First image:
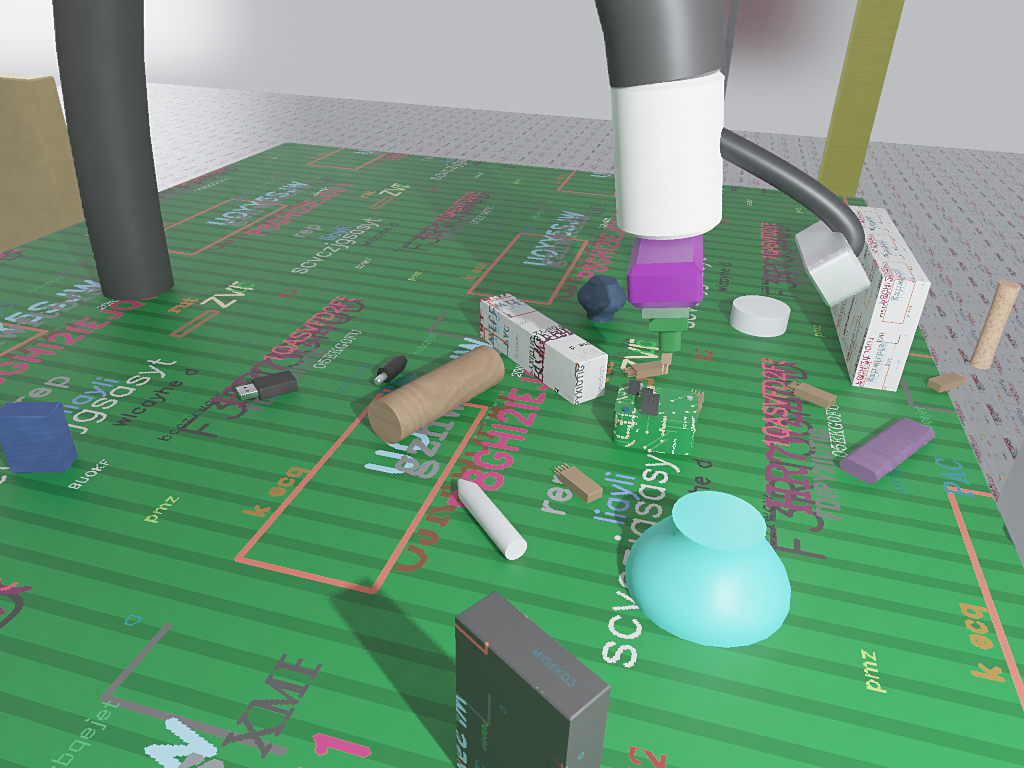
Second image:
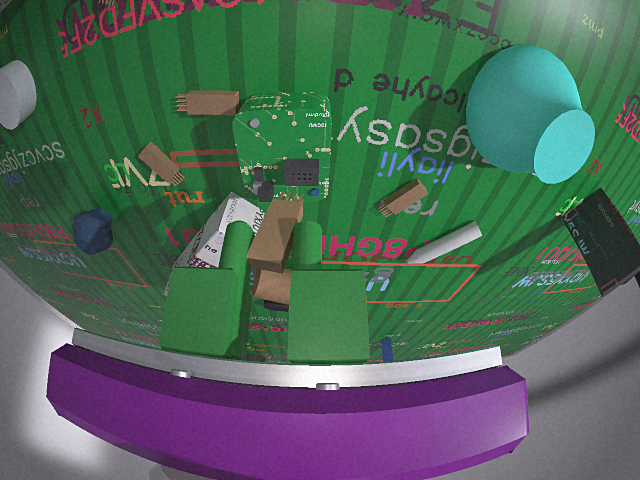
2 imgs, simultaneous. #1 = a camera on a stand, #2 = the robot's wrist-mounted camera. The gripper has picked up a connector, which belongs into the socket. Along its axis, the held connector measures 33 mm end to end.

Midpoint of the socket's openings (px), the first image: (650, 399)
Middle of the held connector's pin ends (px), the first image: (664, 371)
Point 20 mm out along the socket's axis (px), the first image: (654, 371)
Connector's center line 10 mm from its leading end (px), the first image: (666, 356)
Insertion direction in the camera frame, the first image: [-0.03, 0.87, 0.50]
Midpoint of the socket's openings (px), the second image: (301, 177)
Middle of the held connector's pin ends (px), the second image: (293, 195)
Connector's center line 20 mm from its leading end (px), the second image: (276, 234)
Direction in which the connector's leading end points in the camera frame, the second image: [0.20, -0.76, 0.62]
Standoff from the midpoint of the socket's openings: 19.5 mm
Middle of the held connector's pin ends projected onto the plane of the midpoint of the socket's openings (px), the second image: (296, 166)
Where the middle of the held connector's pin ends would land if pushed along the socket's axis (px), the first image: (660, 398)
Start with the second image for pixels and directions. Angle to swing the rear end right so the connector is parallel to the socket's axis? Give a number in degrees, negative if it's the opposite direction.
+11.3
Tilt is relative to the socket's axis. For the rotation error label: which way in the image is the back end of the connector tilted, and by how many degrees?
Left, 11.3°
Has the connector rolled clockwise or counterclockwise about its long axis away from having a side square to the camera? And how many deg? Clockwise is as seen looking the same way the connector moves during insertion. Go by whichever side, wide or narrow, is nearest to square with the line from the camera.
21.1° counterclockwise
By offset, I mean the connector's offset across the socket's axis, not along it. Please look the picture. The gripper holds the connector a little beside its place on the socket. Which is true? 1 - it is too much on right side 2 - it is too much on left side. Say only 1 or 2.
2
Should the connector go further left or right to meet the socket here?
right
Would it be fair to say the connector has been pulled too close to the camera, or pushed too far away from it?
pulled
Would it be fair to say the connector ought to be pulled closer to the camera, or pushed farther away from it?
pushed
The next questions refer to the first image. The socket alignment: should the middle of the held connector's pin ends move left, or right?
Left
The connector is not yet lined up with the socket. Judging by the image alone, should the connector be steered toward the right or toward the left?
Toward the left
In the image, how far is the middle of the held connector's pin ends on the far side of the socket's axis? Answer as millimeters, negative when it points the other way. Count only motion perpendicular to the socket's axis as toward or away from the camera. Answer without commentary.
+2.0
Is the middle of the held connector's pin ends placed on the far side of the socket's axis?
Yes
